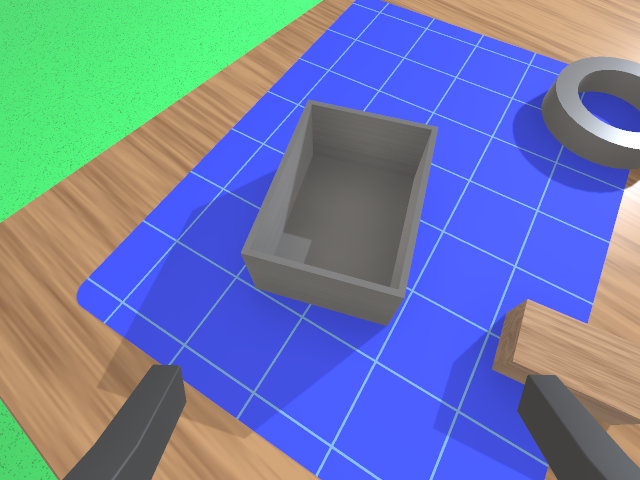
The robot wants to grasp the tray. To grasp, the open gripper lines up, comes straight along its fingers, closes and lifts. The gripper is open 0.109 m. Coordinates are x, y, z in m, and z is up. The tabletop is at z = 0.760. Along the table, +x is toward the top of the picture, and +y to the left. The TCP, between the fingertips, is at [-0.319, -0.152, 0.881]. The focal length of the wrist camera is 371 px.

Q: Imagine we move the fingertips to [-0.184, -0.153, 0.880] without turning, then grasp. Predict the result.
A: The fingers miss it, and close on air.

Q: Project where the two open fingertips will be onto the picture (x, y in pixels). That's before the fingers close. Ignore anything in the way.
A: [234, 94] and [454, 98]

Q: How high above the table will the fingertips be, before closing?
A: 0.120 m

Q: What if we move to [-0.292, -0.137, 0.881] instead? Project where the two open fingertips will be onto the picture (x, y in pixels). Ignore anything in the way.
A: [156, 305] and [462, 312]

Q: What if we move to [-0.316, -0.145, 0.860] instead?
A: [185, 383] and [473, 390]

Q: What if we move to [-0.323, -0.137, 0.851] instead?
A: [170, 404] and [449, 411]

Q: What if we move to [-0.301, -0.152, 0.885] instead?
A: [189, 327] and [513, 336]

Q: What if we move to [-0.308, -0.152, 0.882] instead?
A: [188, 349] and [514, 357]

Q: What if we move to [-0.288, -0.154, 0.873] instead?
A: [210, 301] and [495, 308]
